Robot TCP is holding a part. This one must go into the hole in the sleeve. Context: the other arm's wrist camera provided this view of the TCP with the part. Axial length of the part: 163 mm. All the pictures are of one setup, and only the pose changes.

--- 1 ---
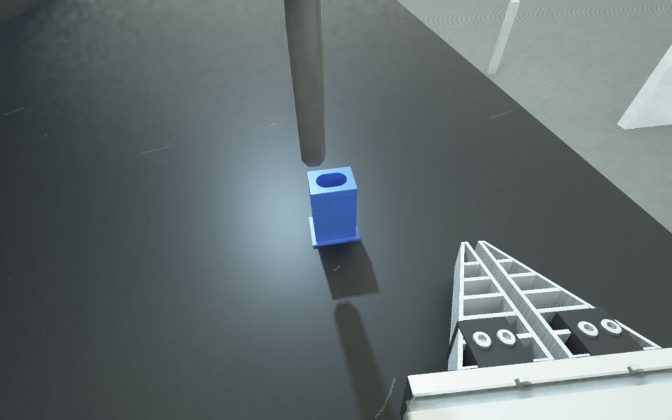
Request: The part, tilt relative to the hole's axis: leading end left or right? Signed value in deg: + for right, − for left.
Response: -1.3
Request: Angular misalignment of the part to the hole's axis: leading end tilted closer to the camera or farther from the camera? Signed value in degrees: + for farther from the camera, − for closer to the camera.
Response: 10.1
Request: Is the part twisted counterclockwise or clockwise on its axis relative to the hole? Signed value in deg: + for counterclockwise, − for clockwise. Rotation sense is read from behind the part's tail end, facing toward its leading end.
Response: 0.7
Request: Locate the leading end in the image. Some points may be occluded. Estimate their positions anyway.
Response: (313, 163)
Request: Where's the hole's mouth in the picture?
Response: (331, 179)
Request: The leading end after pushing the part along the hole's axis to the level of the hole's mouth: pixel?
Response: (315, 182)

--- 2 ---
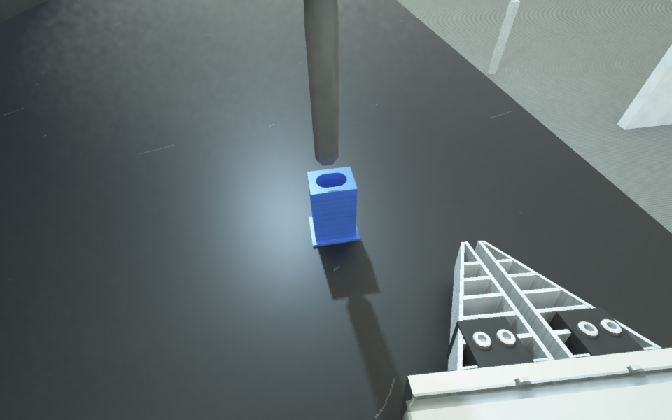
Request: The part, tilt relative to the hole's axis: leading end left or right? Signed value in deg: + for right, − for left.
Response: -0.8
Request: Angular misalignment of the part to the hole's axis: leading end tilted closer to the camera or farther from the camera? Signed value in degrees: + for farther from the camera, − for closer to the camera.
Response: 8.2
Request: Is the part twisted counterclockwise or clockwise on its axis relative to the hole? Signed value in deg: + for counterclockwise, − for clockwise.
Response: 0.0
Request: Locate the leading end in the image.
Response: (327, 162)
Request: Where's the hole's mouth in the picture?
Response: (331, 179)
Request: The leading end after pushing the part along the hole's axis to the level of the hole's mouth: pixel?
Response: (328, 179)

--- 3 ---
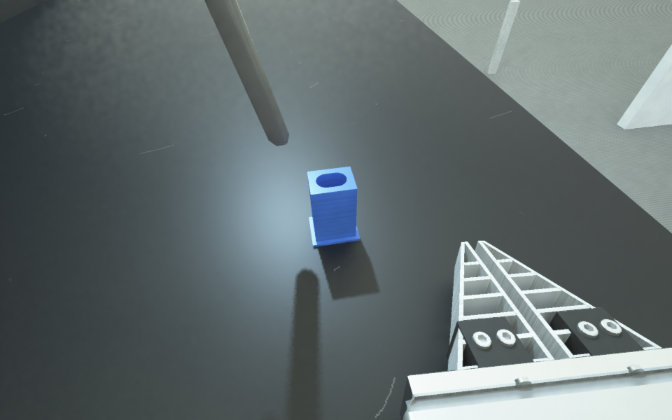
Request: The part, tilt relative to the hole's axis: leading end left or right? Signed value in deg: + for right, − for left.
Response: 11.6
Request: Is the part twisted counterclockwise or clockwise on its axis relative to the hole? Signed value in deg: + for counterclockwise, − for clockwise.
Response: -14.5
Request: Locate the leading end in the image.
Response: (281, 143)
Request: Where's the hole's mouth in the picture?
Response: (331, 179)
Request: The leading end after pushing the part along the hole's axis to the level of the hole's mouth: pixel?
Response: (284, 162)

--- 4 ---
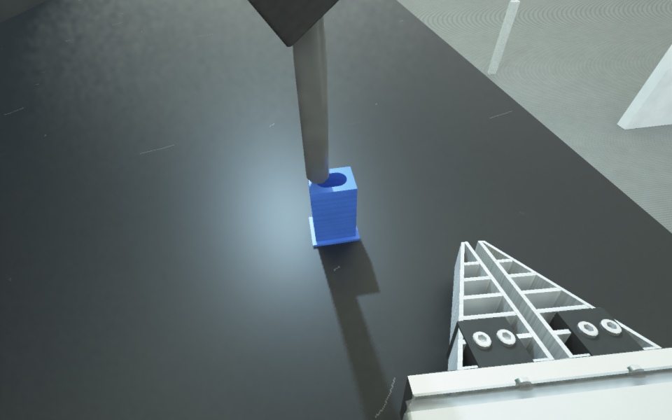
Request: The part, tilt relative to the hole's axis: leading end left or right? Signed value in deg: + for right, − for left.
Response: -1.1
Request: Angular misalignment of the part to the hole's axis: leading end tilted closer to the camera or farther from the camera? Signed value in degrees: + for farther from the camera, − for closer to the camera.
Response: 9.1
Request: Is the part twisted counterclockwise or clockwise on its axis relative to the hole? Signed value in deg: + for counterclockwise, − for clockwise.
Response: -5.0
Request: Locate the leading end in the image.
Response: (318, 180)
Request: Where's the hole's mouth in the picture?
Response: (331, 179)
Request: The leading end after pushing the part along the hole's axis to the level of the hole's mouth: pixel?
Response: (318, 181)

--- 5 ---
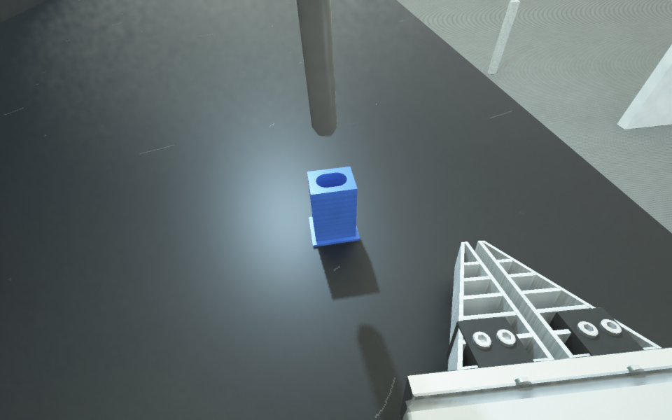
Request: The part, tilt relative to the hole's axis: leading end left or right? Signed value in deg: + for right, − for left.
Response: 1.5
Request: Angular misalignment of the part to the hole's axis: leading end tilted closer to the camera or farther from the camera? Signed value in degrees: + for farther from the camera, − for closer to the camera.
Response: 1.7
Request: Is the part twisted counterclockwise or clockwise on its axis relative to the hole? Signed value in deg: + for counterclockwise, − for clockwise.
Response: -23.4
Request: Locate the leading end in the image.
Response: (325, 133)
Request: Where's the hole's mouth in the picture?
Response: (331, 179)
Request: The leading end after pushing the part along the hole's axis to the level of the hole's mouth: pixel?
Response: (327, 179)

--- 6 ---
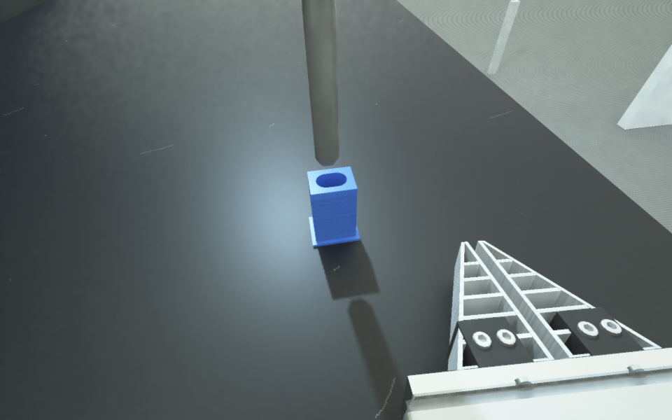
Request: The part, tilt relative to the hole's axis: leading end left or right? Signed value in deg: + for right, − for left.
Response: 0.0
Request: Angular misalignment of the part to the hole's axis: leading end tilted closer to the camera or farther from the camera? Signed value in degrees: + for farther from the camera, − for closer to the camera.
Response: 0.0
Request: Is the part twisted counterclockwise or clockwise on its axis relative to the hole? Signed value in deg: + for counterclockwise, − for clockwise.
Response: 0.0
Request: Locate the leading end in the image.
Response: (327, 163)
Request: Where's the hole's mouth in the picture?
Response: (331, 179)
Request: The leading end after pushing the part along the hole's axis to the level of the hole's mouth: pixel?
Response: (328, 181)

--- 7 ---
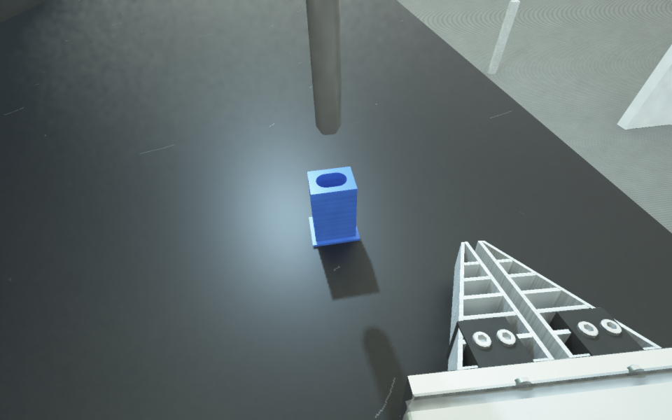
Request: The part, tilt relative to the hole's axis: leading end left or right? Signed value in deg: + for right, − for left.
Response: 0.0
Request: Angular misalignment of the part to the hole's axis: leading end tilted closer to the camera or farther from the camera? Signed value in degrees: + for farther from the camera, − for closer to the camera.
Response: 0.0
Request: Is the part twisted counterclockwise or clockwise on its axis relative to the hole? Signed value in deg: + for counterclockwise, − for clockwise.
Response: -1.6
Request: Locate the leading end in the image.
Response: (329, 132)
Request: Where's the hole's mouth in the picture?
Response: (331, 179)
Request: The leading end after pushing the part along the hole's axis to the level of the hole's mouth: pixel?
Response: (331, 179)
